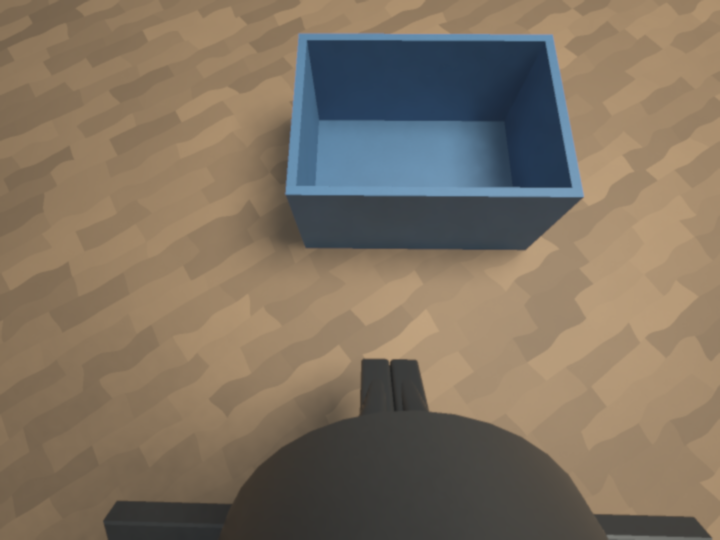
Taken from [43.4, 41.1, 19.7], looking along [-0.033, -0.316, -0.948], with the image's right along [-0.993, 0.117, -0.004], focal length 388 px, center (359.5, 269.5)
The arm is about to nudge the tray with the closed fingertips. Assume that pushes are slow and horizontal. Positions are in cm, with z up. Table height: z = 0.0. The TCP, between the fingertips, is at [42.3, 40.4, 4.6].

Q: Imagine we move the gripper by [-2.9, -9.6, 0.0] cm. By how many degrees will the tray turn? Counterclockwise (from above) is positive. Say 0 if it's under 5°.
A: 0
